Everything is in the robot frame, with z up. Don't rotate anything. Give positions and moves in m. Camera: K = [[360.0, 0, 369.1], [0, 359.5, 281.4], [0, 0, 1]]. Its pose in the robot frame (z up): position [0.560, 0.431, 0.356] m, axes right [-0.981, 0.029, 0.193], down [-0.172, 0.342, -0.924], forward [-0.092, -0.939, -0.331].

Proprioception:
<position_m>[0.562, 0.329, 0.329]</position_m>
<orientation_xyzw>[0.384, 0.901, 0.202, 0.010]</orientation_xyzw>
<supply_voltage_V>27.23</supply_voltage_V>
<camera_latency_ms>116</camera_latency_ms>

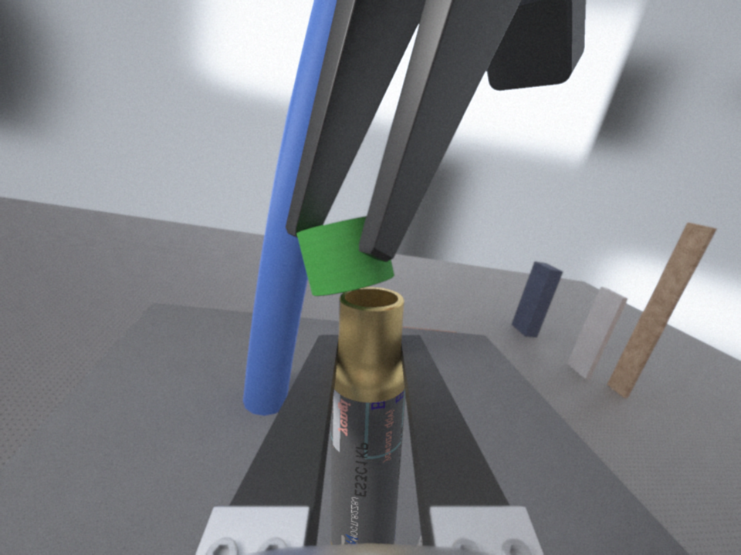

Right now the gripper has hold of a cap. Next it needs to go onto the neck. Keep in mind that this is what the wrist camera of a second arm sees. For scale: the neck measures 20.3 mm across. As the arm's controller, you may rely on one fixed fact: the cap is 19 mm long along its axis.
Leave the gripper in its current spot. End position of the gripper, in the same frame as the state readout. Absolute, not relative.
[0.562, 0.329, 0.329]
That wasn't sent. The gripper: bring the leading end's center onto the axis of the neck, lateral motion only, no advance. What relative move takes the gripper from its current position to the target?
[-0.006, -0.002, 0.001]
